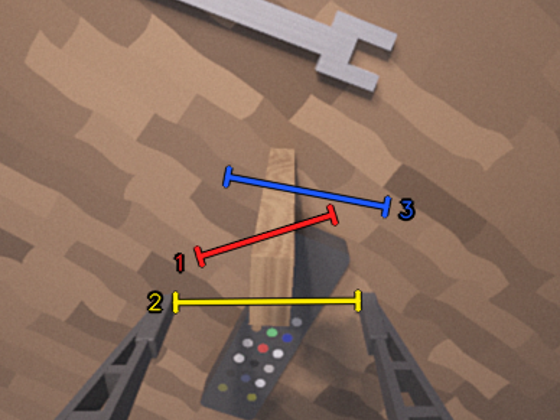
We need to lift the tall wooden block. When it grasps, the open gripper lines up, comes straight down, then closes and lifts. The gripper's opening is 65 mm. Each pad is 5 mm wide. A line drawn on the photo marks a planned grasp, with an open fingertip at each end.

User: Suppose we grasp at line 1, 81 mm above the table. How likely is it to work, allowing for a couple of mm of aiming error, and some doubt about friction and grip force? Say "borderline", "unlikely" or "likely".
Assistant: likely
